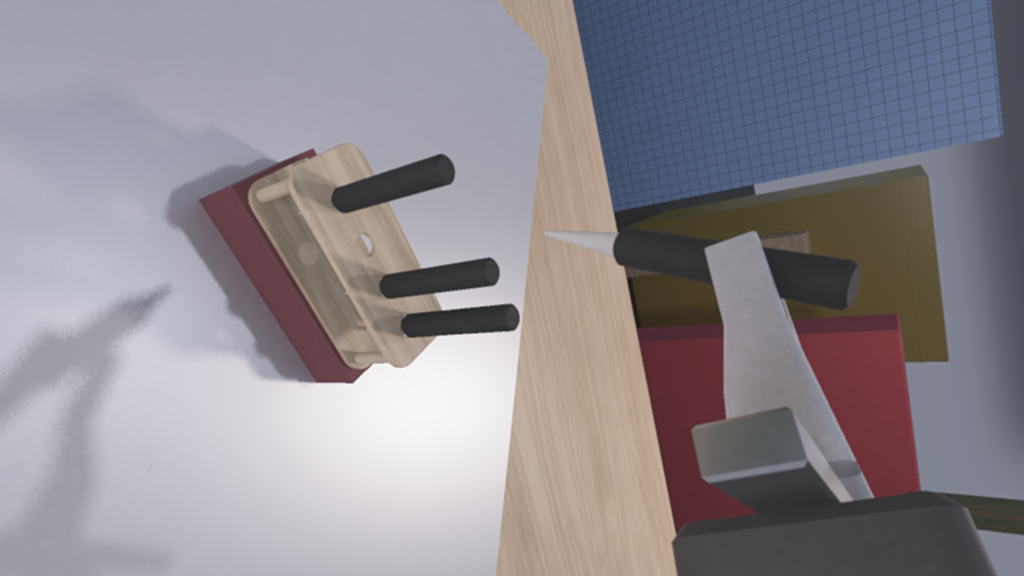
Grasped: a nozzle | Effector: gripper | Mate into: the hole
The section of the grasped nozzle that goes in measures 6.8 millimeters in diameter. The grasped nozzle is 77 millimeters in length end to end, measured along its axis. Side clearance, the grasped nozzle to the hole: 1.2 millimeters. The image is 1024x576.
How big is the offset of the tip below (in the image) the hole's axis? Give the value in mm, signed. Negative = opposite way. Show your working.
Tip at (545, 232), hole at (365, 245)
Gap along the axis ≈ 81.5 mm
Pushed straight in, it lands at (358, 267)
Its miss has a component of 20.4 px down in the image
Scale that way ≈ 2.72 px/mm
Offset = 20.4 / 2.72 = 7.5 mm
So: 7.5
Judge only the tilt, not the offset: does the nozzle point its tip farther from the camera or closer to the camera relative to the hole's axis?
farther
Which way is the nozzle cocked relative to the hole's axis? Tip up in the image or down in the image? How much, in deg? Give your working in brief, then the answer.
Tip at (545, 232)
50 mm back along its center line: (716, 262)
If it were straight, that would be at (729, 198)
The difference has a component of 58.0 px down in the image
At about 4.45 px/mm, that's 58.0 / 4.45 = 13.0 mm
Its rear end leans asin(13.0 / 50) = 15° that way, so its tip points up in the image
So: up, 15 deg
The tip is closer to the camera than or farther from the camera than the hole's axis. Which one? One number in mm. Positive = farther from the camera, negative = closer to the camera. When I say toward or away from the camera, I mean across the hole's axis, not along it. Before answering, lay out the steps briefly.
Tip at (545, 232), hole at (365, 245)
Gap along the axis ≈ 81.5 mm
Pushed straight in, it lands at (358, 267)
Its miss has a component of 11.6 px closer to the camera
Scale that way ≈ 2.14 px/mm
Offset = 11.6 / 2.14 = 5.4 mm
So: -5.4
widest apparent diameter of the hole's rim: 25 px
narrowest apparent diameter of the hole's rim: 19 px
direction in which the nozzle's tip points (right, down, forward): [-0.71, -0.20, 0.67]
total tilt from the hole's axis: 19 deg
